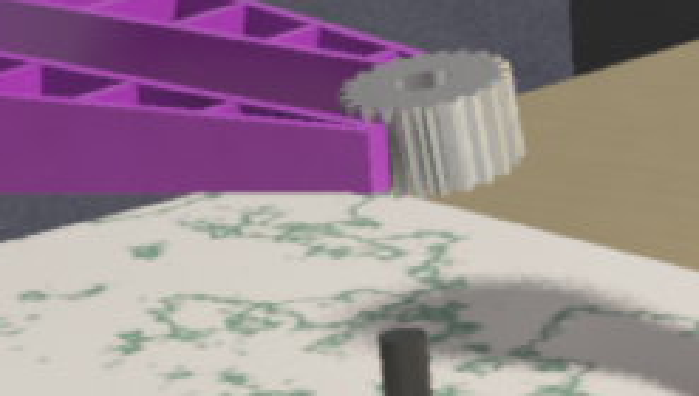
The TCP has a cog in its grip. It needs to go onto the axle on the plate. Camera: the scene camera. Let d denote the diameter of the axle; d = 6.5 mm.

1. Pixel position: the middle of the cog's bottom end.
(439,164)
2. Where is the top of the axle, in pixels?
(402,335)
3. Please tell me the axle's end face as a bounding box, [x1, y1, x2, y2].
[378, 327, 427, 342]
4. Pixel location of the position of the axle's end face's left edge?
(378,336)
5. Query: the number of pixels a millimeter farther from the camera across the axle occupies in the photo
2.3
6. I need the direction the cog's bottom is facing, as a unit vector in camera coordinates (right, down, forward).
[0.20, 0.94, 0.29]
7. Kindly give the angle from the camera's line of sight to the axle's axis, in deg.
73
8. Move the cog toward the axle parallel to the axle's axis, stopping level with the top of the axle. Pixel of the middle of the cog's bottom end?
(452,338)
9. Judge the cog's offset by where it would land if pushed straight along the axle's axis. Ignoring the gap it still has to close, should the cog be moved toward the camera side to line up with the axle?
No
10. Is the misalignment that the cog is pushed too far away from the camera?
No
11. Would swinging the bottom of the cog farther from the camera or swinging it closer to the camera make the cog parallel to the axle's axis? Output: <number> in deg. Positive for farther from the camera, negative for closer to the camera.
-7
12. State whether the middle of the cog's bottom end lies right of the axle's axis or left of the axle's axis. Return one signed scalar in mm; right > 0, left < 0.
6.4
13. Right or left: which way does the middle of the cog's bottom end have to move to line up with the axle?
Left
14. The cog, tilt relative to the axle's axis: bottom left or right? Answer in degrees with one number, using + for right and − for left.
6
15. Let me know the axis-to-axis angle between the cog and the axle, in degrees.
9
